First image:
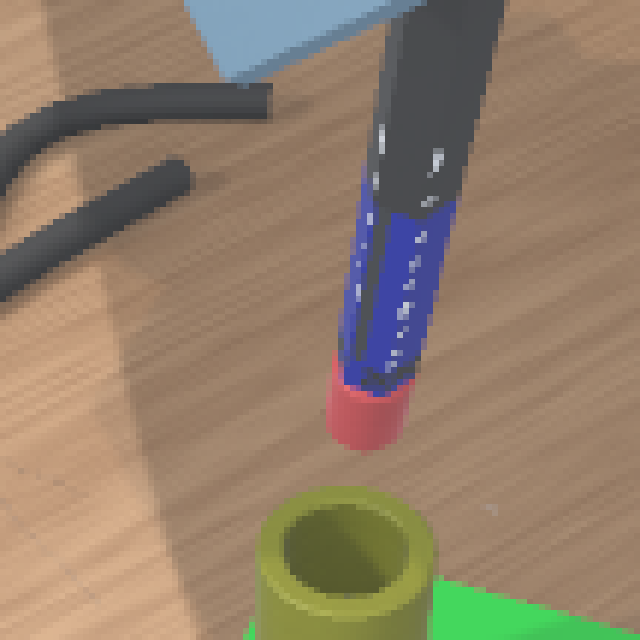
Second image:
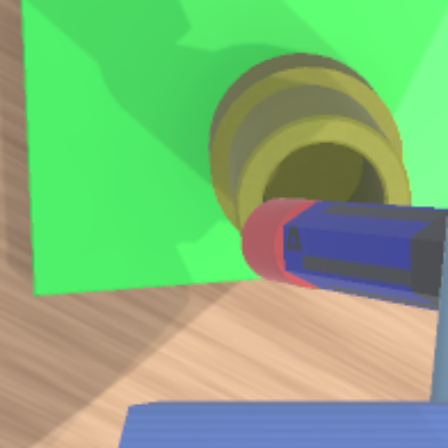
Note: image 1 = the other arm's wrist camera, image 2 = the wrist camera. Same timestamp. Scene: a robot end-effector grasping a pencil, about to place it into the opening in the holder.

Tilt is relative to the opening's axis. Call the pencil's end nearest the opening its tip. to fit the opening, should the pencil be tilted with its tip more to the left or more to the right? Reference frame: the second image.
right
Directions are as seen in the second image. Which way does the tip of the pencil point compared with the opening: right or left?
Left
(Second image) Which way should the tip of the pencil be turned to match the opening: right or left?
Right
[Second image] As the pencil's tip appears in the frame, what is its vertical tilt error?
Tip tilted down
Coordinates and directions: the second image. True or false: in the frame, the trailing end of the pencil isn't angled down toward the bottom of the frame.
True
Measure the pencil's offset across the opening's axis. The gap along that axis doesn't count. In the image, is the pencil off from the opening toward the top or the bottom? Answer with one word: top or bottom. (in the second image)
bottom
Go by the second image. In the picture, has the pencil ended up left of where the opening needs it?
Yes
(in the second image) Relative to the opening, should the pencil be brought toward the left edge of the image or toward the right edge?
It should be brought toward the right edge.
